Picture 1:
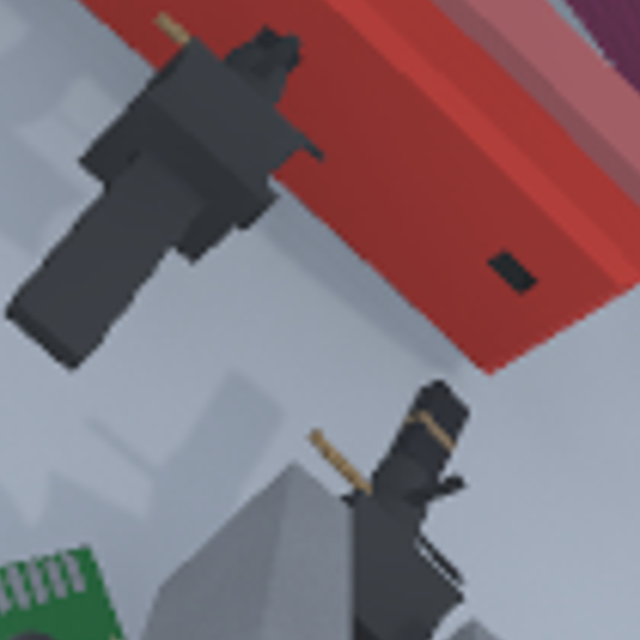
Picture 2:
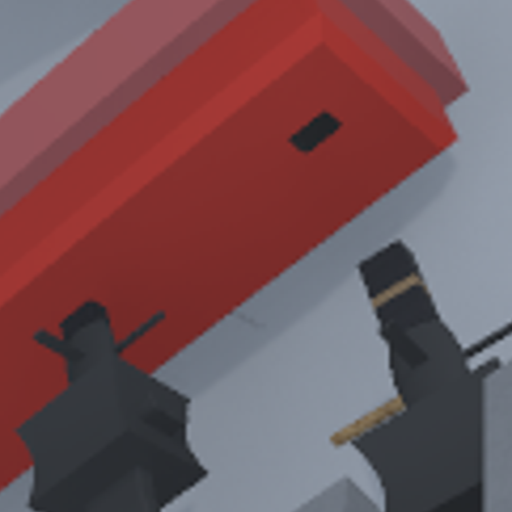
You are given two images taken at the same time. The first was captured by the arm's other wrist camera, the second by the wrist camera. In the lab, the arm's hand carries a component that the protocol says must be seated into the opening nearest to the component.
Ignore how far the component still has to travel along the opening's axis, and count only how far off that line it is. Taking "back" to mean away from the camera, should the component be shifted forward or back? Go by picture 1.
forward
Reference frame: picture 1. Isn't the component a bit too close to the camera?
No
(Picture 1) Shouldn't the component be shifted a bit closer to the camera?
Yes
